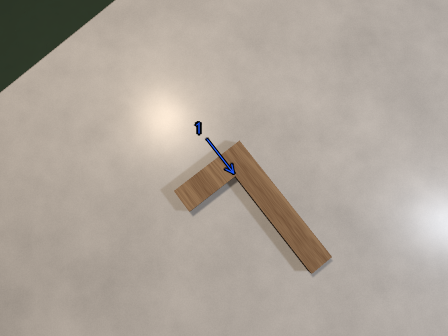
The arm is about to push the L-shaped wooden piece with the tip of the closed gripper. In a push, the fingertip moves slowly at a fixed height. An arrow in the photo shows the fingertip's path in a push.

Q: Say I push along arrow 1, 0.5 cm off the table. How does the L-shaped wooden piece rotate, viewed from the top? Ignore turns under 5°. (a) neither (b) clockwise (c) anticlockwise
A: a

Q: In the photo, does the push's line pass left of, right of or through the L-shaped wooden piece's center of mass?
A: Through it

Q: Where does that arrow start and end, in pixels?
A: From (207, 139) to (233, 172)
